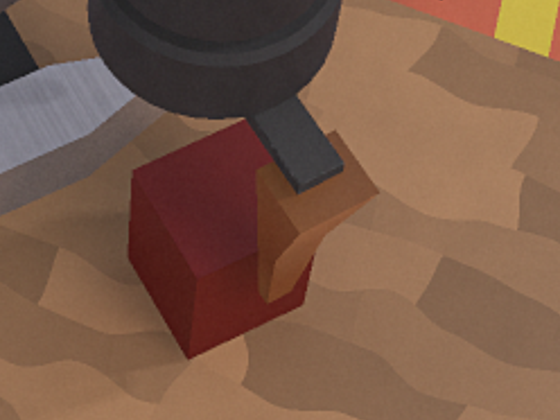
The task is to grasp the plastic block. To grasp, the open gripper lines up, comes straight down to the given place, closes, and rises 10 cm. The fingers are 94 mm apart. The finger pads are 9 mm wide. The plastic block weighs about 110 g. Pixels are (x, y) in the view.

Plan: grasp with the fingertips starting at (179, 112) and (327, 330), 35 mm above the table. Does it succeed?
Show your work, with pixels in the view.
Way in: clear.
The fingers overlap it by 29 mm from their tips.
Width at the pads: 43 mm
Once gripped, the pads press on it head-on.
Weight: about 110 g
Center of mass: (220, 239), 12 mm horizontally from the middle of where it's gripped
The pads can hold that.
Answer: Yes
